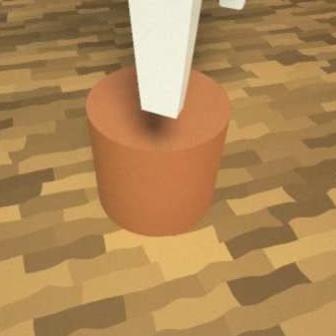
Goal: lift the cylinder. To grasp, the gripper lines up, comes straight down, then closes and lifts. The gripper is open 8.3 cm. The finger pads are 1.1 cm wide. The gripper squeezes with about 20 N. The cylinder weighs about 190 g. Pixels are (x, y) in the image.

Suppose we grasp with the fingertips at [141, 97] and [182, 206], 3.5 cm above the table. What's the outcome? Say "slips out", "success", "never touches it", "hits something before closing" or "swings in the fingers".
success
